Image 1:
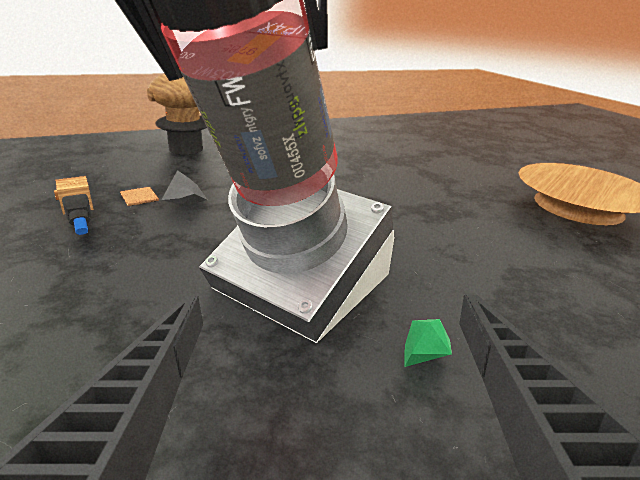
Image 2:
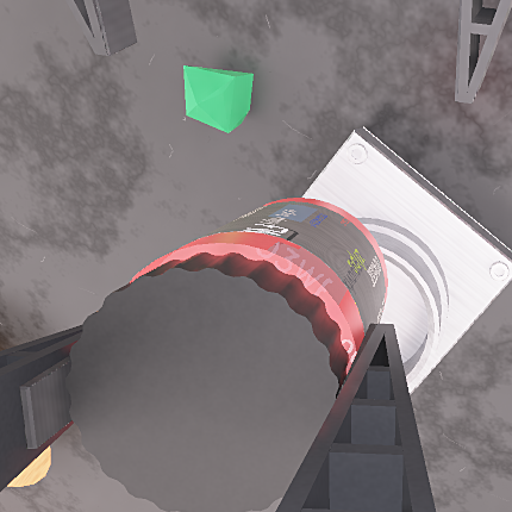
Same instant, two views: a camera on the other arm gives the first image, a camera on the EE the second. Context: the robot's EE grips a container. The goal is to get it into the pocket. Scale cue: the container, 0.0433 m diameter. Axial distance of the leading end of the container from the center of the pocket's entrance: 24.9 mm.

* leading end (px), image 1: [286, 171]
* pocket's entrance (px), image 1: [280, 187]
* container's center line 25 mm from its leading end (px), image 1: [269, 120]
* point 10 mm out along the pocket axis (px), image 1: [275, 171]
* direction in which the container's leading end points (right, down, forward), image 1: [0.20, 0.64, 0.74]
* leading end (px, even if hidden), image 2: [305, 279]
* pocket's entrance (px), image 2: [352, 327]
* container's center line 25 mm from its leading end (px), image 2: [284, 304]
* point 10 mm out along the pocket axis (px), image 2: [346, 337]
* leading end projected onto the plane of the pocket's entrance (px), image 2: [324, 260]
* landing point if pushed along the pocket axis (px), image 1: [299, 213]

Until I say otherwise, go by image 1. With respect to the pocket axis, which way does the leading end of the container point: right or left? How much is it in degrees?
2 degrees right

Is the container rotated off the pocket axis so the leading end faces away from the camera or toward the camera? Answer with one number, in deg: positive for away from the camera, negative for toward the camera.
0

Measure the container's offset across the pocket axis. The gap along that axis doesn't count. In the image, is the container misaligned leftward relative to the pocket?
No

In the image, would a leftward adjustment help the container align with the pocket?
Yes

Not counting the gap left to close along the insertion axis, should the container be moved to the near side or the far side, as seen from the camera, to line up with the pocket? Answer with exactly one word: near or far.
far

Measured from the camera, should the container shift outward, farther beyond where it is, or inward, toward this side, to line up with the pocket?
Outward

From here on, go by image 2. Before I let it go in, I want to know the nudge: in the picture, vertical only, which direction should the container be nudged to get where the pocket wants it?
Down

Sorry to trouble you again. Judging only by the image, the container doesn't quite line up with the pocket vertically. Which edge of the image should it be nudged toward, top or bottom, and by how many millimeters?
Bottom, 20.7 mm

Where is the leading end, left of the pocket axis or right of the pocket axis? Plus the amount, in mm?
7.3 mm left

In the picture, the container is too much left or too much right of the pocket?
Too much left
